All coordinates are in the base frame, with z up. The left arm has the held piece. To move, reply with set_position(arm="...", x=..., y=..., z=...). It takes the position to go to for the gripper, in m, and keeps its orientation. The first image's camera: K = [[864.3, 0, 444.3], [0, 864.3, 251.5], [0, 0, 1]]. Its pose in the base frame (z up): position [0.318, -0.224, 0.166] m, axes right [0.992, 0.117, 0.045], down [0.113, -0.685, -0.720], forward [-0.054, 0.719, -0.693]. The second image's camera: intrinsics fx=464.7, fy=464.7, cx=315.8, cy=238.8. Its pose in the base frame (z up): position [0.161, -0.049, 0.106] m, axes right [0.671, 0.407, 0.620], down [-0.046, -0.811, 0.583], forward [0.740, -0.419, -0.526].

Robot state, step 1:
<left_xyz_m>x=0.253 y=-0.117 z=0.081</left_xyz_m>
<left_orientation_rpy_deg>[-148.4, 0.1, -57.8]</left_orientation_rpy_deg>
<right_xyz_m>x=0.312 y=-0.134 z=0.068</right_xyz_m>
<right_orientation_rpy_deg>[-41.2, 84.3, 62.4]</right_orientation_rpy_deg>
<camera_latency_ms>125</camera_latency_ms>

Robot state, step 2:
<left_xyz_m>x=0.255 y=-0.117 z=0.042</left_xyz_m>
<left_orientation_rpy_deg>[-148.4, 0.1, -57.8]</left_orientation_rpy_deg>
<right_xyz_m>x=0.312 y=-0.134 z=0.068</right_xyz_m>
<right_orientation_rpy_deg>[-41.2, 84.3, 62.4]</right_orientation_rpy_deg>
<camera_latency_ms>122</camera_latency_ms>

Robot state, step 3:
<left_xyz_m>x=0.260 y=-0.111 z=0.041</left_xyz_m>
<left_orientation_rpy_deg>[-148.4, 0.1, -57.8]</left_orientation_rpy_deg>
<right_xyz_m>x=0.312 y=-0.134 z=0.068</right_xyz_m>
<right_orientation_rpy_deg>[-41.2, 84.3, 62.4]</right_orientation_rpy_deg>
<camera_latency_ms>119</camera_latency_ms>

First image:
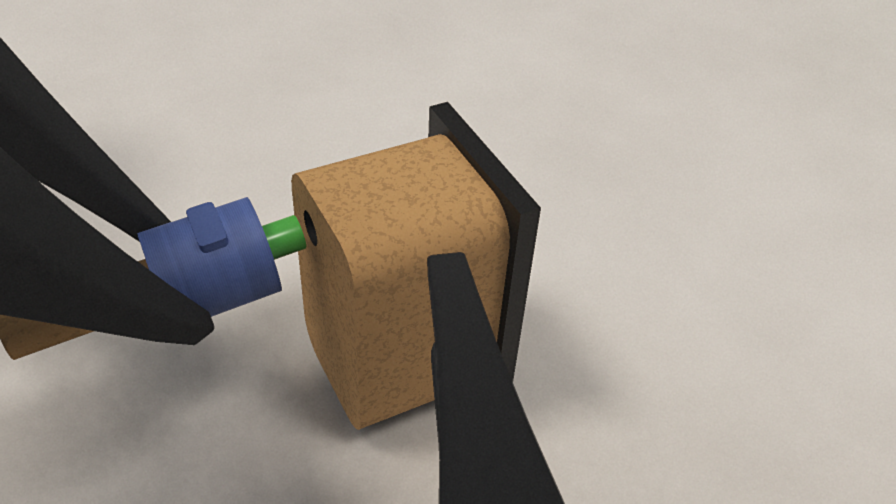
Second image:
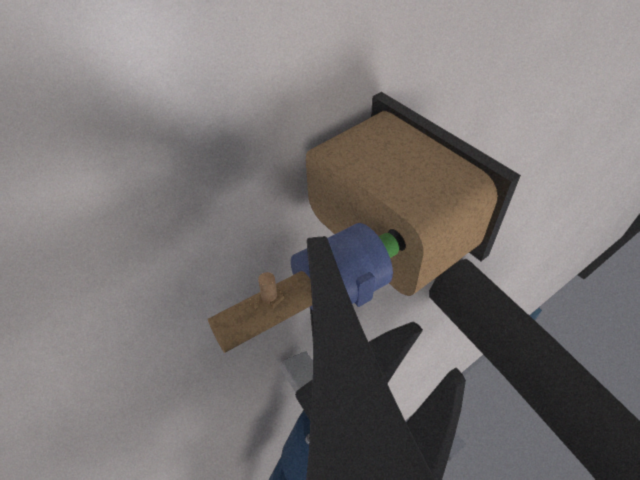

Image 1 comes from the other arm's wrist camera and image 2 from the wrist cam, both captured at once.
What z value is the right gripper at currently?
0.068

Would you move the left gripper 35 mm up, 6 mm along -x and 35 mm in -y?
set_position(arm="left", x=0.254, y=-0.146, z=0.076)

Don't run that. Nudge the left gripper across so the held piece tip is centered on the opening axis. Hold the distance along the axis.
set_position(arm="left", x=0.260, y=-0.111, z=0.041)
